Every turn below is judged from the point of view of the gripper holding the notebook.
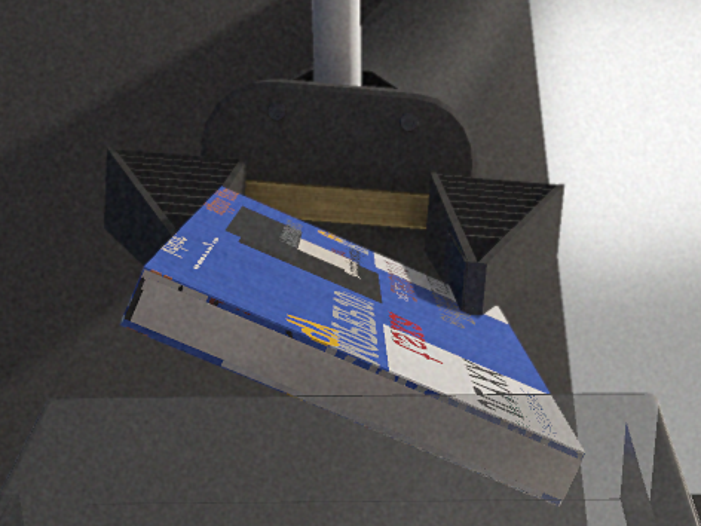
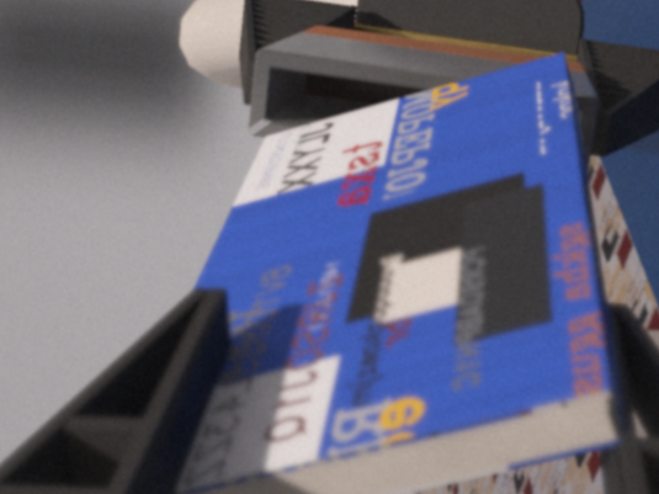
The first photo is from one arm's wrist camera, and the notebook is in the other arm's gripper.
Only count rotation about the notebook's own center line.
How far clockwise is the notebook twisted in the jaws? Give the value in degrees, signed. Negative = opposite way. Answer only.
-19
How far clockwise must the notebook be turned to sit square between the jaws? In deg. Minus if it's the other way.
19
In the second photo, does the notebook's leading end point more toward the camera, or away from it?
away
